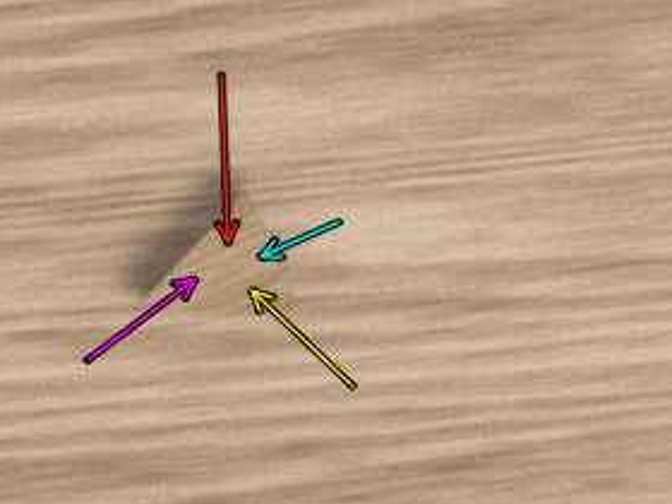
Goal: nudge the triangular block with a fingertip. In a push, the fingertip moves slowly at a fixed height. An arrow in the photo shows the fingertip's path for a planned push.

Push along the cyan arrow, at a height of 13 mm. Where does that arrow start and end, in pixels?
From (339, 221) to (261, 256)

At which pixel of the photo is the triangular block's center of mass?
(228, 269)

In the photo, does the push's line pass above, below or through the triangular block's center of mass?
Through it

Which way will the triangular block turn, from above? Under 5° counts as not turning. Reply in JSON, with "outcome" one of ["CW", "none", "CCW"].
{"outcome": "none"}
